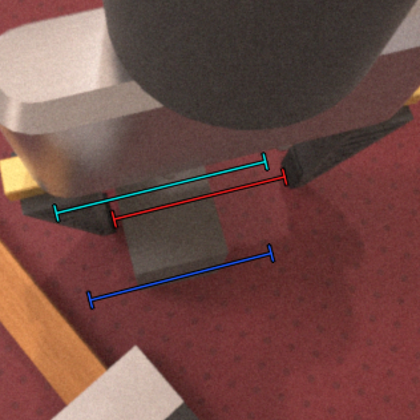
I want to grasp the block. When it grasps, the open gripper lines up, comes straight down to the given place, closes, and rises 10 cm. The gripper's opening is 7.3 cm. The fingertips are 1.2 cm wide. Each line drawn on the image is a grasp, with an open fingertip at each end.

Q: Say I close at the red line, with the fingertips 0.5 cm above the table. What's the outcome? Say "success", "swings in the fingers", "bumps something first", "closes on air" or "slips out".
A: success
